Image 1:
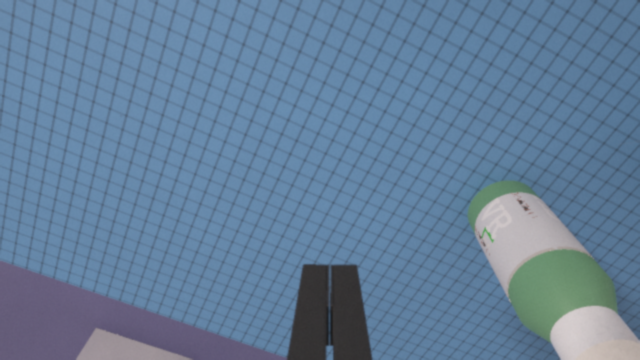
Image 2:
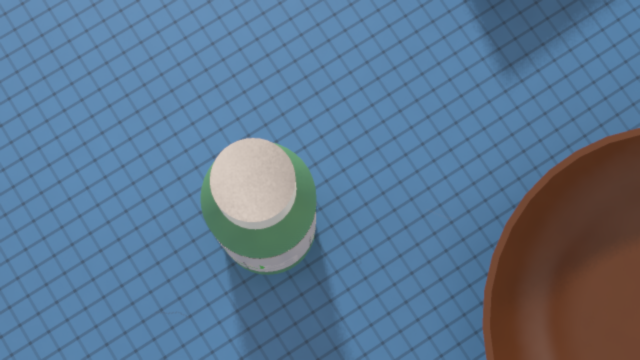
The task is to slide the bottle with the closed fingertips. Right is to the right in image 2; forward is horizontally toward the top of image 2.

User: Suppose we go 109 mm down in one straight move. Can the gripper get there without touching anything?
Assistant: Yes
